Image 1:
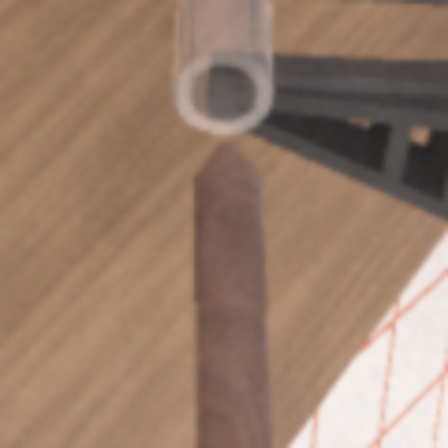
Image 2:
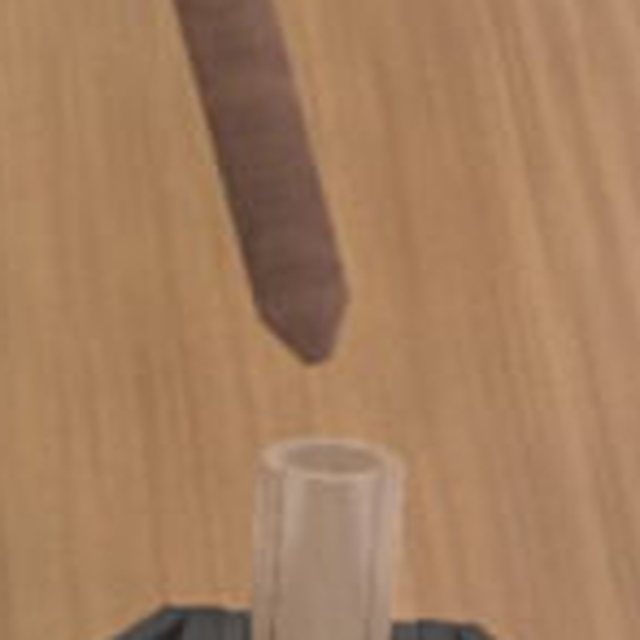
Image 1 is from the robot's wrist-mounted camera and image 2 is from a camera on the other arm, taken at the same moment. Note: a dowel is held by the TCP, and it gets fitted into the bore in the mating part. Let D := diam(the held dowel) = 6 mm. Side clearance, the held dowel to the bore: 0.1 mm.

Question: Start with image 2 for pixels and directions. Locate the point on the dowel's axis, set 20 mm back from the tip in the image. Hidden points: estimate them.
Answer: (237,54)
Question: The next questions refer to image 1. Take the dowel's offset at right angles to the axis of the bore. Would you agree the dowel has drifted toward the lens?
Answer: No
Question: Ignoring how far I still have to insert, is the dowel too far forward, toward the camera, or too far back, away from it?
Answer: It's too far back.
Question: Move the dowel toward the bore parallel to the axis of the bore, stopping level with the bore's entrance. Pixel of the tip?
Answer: (226,105)
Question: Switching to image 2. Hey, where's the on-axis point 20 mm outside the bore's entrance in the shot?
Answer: (354,146)
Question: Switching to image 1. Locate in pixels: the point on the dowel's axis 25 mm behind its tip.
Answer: (233,400)
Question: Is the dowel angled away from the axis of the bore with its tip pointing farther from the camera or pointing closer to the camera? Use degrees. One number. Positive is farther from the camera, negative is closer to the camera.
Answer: -18
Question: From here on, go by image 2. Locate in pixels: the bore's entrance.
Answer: (332,458)
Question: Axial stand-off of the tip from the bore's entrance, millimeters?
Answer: 6 mm
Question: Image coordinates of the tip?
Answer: (318,359)
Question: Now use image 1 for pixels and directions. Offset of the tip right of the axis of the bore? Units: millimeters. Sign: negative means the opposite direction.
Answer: 0
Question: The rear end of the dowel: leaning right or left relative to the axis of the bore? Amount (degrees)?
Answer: Right, 1°
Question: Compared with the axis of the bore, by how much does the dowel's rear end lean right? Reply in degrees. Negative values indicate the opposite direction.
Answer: 1
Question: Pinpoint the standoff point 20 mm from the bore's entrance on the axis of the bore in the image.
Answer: (224,233)
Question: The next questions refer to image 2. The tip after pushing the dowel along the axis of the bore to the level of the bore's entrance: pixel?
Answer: (311,459)
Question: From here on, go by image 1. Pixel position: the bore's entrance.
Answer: (223,93)
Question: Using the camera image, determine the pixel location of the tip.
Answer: (227,147)
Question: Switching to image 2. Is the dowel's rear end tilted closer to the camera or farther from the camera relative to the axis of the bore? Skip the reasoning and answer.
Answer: Closer
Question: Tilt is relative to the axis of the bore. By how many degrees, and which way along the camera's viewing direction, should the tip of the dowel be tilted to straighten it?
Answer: 3° toward the camera
